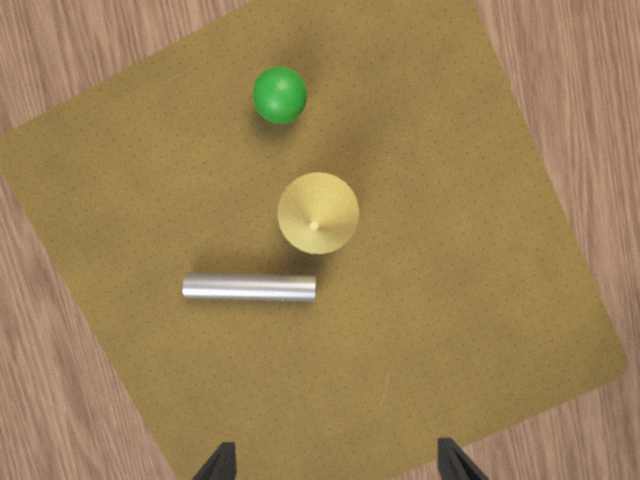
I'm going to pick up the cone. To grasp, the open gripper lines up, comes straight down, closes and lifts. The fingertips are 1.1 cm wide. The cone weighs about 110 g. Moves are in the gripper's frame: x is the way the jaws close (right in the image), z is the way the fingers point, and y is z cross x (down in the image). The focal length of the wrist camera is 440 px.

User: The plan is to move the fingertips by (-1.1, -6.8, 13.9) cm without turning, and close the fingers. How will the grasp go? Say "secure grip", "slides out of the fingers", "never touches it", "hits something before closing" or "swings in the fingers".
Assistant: secure grip

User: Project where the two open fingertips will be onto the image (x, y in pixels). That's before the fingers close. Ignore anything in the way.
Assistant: (259, 217) and (364, 214)

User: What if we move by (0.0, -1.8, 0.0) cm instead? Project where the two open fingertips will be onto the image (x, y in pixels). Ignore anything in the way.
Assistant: (232, 403) and (437, 399)

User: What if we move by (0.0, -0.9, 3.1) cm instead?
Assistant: (251, 388) and (418, 384)

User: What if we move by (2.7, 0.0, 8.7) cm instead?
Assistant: (322, 353) and (448, 350)

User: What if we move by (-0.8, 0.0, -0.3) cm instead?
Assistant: (207, 464) and (413, 460)

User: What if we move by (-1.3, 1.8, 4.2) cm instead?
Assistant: (229, 435) and (382, 432)

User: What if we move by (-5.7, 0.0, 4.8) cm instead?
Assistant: (128, 392) and (277, 388)
